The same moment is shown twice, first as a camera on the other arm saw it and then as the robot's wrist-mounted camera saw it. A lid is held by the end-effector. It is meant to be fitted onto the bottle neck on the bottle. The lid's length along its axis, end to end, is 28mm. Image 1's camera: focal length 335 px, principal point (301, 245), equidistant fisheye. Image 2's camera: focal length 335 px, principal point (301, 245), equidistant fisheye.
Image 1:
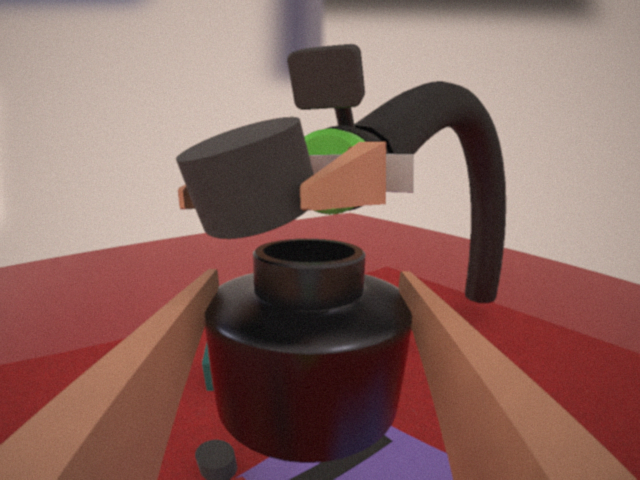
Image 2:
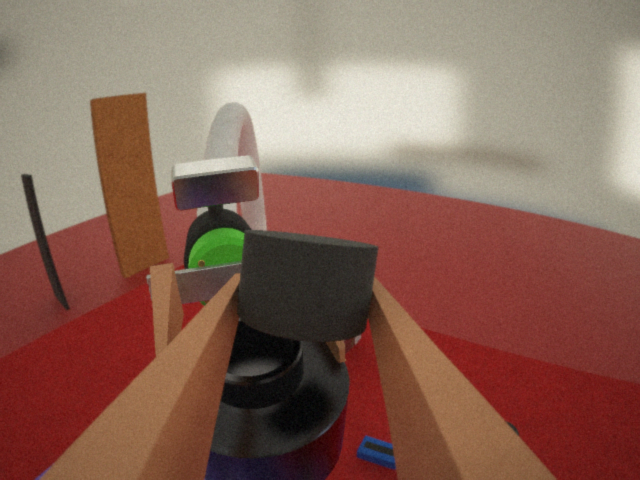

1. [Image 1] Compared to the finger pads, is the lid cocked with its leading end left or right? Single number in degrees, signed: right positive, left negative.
6
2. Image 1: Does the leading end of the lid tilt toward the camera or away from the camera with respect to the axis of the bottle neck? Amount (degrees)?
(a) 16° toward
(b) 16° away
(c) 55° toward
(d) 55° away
b
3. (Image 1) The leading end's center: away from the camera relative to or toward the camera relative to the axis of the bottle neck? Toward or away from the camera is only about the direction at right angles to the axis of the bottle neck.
Away
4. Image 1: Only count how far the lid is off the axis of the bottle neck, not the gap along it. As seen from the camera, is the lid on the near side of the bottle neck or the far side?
far
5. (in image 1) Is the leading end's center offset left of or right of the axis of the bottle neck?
Left
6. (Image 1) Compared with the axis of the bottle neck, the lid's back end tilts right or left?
Left
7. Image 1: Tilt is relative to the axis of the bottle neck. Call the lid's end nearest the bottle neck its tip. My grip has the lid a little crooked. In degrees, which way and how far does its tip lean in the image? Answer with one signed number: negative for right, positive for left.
-15°
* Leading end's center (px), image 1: (259, 207)
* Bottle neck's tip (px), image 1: (309, 249)
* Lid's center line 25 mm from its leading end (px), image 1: (239, 145)
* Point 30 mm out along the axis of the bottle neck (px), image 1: (309, 165)
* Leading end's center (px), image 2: (301, 318)
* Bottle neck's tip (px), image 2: (249, 344)
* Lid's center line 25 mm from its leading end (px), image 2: (310, 247)
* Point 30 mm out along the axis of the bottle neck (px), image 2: (240, 278)
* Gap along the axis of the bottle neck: 14.3 mm
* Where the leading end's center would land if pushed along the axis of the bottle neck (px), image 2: (302, 347)
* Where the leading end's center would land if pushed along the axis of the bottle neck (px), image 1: (260, 244)
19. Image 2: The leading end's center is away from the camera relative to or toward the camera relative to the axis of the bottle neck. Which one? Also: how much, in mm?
Toward, 4.3 mm
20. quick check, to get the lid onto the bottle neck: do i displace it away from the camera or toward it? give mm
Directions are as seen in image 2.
away from the camera, 4.3 mm
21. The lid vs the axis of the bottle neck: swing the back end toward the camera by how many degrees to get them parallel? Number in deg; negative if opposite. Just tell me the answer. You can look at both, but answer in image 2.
20
